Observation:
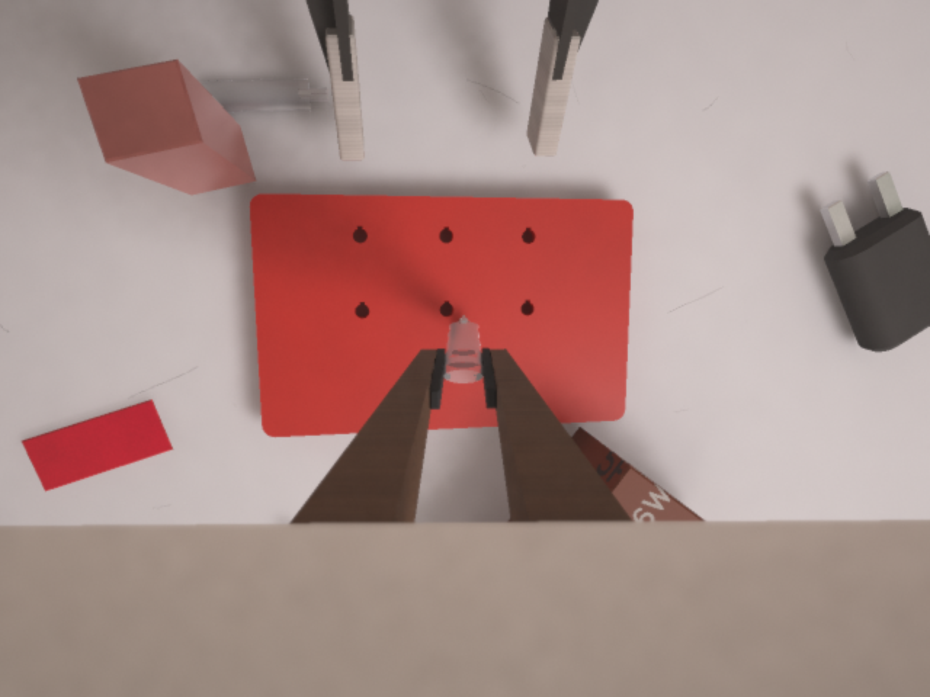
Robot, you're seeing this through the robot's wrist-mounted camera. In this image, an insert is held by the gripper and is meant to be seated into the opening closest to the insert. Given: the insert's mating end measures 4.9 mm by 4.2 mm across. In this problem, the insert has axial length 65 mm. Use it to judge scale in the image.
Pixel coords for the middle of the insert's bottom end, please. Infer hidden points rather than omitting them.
(463, 323)
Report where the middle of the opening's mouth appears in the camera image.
(446, 309)
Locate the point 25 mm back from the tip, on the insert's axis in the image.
(463, 339)
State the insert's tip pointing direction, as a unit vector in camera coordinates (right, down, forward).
[0.00, -0.23, 0.97]
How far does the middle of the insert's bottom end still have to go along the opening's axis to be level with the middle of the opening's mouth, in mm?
Unclear from nearly end-on: about 0 to 8 mm. A side view would settle it.
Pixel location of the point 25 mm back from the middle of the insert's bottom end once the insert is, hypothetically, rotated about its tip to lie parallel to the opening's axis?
(477, 331)
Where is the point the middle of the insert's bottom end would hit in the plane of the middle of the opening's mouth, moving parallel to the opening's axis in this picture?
(463, 322)
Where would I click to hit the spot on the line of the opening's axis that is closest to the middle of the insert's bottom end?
(447, 310)
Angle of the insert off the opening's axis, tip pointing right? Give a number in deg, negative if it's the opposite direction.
9
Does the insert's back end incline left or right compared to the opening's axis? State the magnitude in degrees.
9° left
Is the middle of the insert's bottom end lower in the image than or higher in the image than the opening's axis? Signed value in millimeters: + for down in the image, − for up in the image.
4.5
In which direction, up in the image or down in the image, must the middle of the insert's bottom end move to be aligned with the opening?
up
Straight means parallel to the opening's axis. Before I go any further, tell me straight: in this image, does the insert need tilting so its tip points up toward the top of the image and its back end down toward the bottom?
No
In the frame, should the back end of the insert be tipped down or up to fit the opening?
up
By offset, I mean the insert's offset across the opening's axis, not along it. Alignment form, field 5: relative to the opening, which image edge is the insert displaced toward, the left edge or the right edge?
Right edge
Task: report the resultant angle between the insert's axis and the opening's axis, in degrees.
11
